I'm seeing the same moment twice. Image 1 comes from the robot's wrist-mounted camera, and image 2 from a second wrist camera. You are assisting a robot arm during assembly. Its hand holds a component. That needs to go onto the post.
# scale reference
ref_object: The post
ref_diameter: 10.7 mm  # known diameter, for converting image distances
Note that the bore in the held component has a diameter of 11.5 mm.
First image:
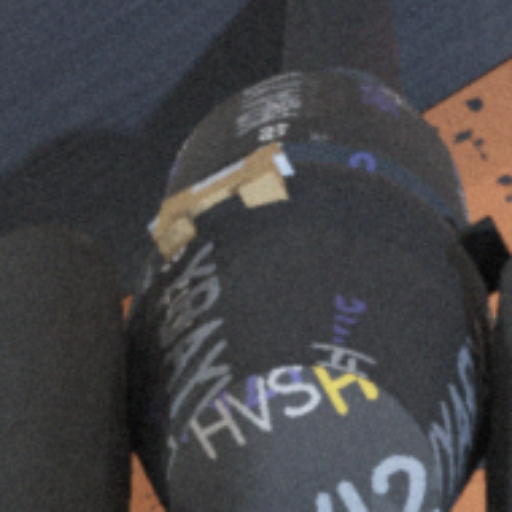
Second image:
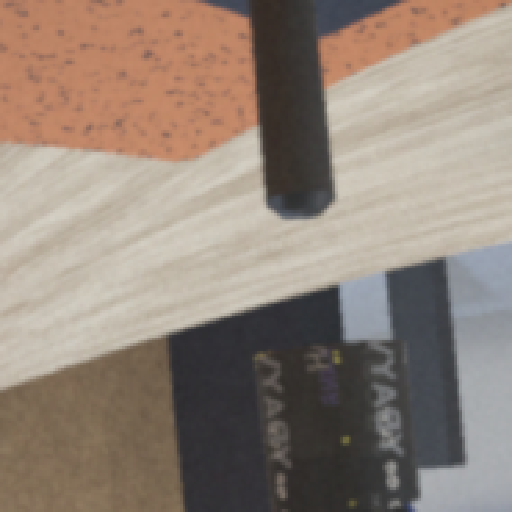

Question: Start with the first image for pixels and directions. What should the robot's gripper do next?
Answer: Tilt the component's tail end 3° away from the camera, pivoting on its leading end. Shift the component 2.1 mm right. Then guide it straight on.
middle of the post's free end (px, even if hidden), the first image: (342, 137)
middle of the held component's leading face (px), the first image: (314, 219)
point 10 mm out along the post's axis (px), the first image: (342, 172)
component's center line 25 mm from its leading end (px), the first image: (310, 321)
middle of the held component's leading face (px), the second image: (329, 349)
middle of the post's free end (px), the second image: (301, 214)
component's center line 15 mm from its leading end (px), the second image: (340, 450)
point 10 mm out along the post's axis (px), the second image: (308, 277)
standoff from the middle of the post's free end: 21.1 mm
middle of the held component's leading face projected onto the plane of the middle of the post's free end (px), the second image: (315, 211)
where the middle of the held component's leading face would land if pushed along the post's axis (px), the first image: (316, 140)
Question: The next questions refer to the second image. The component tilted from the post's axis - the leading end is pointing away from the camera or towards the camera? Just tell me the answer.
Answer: towards
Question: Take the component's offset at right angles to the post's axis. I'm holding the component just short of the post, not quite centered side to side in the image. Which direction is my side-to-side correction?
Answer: Leftward.
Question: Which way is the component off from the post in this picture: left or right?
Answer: right
